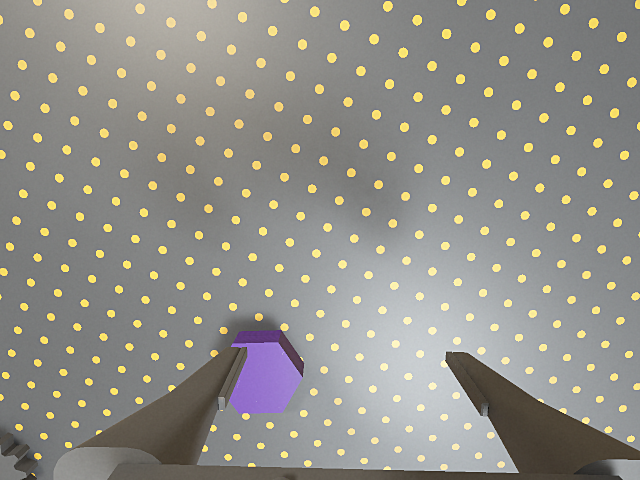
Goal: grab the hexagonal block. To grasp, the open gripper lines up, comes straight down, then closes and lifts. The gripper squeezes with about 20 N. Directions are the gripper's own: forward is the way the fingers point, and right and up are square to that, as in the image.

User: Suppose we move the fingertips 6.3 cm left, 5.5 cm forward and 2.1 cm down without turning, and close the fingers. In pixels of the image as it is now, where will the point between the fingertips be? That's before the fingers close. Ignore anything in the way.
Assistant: [225, 335]

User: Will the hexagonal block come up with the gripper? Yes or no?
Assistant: No

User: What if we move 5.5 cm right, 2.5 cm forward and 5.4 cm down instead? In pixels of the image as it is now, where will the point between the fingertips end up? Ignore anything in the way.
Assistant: [452, 432]

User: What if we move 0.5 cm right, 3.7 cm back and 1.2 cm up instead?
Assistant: [374, 383]
